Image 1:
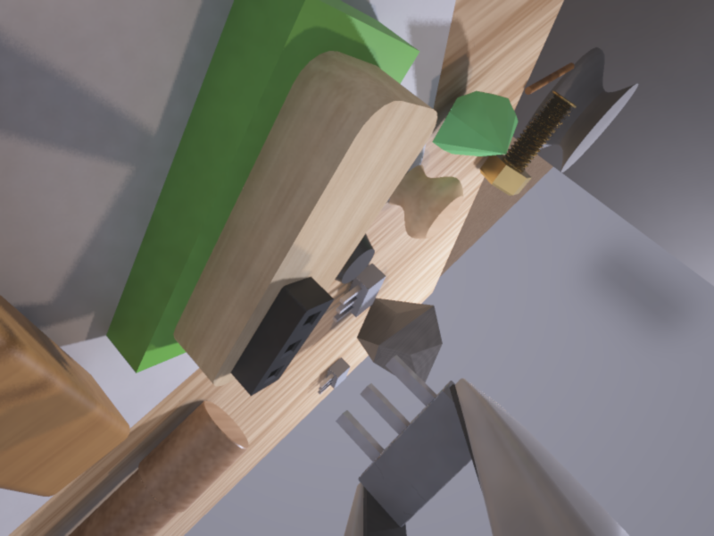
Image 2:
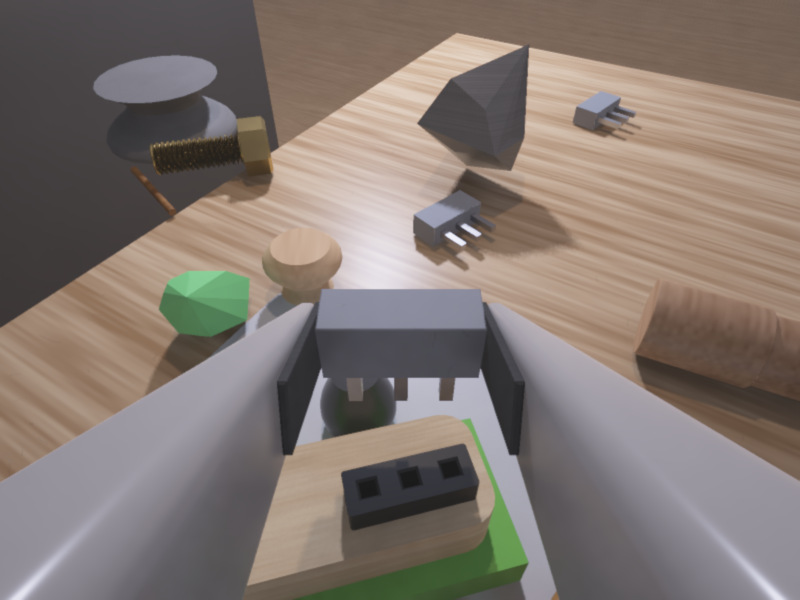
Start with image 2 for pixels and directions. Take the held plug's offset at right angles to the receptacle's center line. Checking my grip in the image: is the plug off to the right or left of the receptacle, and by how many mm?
Left, 3 mm

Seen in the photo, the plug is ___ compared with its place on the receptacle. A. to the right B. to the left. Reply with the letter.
B

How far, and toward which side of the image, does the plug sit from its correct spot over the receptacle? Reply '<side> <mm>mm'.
left 3mm

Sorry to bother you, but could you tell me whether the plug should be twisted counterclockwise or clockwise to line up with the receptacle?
Counterclockwise

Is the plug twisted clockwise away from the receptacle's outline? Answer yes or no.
Yes

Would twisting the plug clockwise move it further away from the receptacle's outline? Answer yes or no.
Yes

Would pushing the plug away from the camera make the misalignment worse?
Yes

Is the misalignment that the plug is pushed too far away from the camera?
Yes
